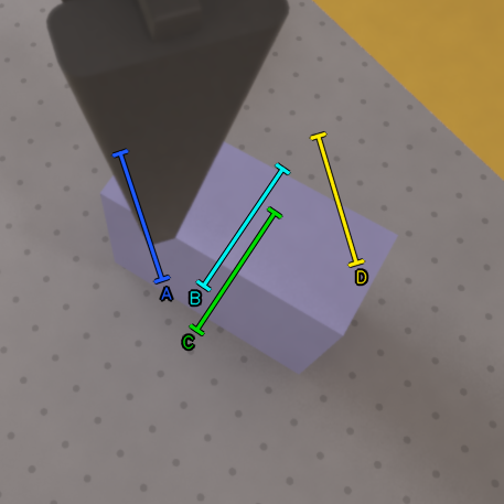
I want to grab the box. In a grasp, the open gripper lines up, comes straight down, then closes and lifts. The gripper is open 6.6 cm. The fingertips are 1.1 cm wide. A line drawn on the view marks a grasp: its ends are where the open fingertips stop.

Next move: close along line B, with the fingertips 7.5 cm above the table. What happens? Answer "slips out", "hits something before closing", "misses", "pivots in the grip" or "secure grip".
secure grip
